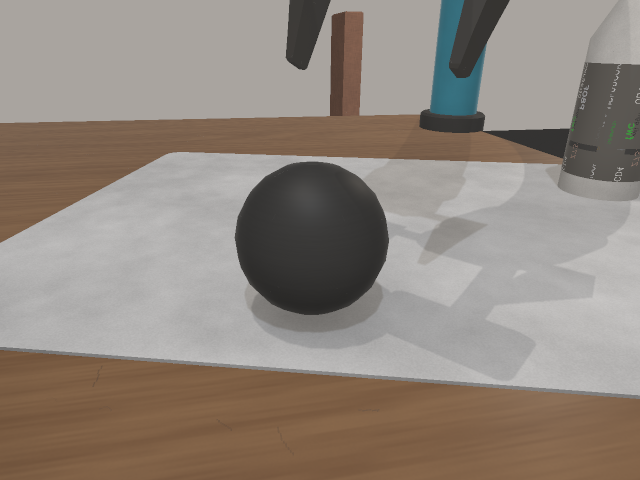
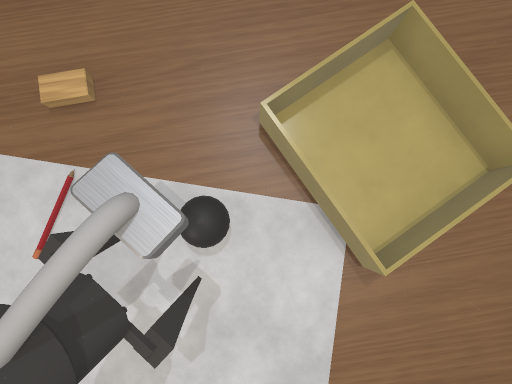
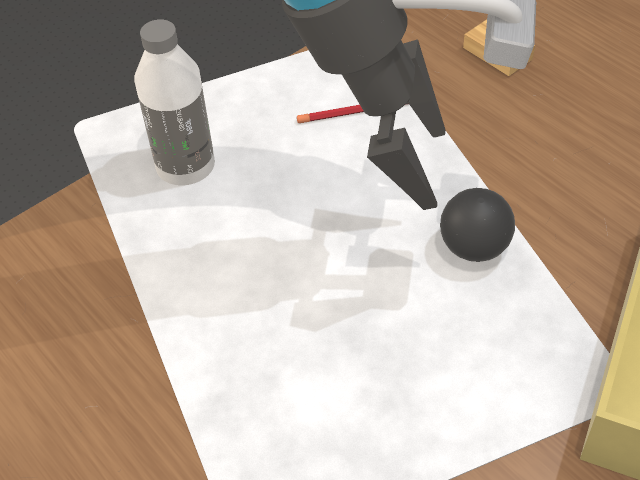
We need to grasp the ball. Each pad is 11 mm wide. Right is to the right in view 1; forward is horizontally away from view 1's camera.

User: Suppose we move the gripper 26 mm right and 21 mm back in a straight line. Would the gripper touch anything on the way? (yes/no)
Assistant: no
